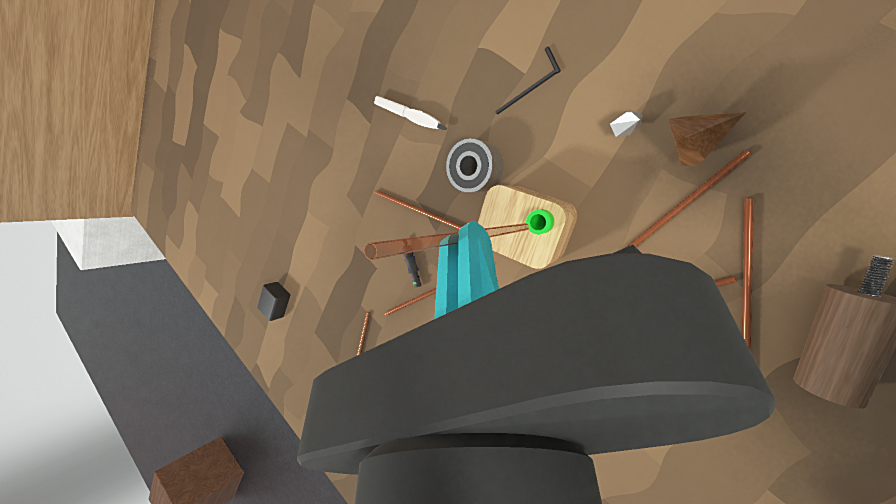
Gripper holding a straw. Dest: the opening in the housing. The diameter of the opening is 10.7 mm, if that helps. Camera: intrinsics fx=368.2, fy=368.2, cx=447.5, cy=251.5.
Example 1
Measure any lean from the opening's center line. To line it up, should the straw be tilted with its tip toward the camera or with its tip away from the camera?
Tilt it 3° with its tip toward the camera.
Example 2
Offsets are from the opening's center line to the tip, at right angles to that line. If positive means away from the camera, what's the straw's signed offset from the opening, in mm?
-4.8 mm
